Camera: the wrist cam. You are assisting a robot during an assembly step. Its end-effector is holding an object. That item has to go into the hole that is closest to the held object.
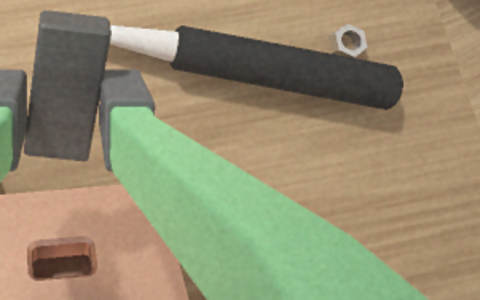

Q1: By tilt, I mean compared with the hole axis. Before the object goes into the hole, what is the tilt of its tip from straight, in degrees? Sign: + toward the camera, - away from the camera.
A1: +12°
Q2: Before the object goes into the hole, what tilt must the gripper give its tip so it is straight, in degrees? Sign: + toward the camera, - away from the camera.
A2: -12°
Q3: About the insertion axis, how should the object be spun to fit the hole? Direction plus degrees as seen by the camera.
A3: CCW 5°
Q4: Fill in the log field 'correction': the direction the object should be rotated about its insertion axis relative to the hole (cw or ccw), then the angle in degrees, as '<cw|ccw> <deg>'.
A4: ccw 5
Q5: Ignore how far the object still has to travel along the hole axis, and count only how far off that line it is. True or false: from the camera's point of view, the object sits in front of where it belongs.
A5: False
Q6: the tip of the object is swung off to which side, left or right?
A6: left
